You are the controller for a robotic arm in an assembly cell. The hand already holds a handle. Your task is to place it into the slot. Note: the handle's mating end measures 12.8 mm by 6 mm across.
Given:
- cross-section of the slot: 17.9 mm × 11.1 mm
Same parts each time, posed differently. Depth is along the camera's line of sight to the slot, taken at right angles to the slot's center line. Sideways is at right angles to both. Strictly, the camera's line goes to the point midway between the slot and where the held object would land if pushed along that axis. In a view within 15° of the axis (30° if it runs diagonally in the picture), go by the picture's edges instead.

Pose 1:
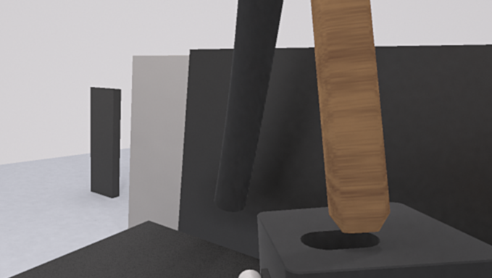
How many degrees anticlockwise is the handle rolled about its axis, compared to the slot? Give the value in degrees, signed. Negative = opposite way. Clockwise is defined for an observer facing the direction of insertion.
-4

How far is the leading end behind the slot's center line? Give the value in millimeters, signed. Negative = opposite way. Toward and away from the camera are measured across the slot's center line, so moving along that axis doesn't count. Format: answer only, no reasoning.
-2

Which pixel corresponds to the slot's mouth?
(339, 239)

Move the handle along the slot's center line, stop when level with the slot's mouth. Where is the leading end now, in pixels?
(360, 244)

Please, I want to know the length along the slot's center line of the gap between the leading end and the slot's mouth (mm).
3

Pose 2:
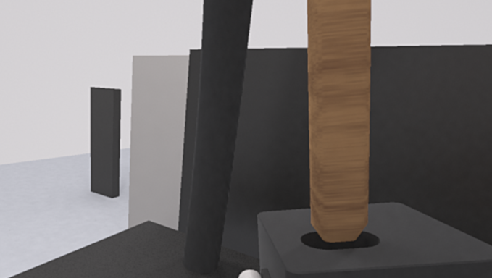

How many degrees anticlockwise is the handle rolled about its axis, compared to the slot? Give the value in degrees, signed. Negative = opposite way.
0

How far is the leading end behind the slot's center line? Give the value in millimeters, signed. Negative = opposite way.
0

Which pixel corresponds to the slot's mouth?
(339, 239)

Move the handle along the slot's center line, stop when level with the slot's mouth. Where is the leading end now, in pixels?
(339, 239)

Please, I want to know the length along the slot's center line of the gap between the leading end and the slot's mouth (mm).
0
